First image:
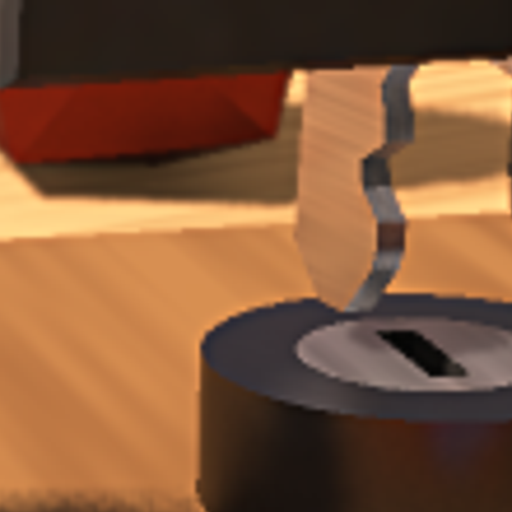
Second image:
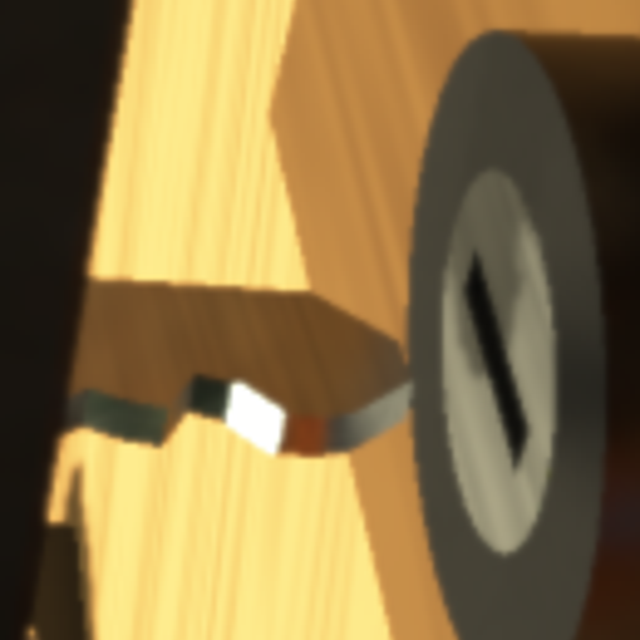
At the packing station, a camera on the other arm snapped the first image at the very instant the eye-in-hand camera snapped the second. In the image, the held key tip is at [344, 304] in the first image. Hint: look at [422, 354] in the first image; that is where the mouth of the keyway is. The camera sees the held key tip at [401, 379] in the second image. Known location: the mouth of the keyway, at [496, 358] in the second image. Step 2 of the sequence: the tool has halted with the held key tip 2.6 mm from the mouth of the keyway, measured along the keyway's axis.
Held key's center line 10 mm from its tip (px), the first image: [357, 137]
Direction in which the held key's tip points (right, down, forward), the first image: [-0.07, 0.92, 0.38]
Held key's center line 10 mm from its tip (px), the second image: [163, 364]
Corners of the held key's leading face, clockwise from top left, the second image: [397, 340], [413, 379], [405, 420], [389, 379]
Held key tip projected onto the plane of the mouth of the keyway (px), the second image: [463, 382]
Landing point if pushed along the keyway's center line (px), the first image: [343, 347]

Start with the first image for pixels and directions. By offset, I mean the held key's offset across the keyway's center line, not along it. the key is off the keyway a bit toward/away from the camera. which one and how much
away, 0.7 mm

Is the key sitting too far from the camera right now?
Yes

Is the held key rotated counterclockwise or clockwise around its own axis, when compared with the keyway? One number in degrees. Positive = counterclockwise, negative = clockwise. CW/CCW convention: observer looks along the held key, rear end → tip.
12

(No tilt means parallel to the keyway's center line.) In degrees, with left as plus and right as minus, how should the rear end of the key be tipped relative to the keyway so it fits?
+2°

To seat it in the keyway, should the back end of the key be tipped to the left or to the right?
left
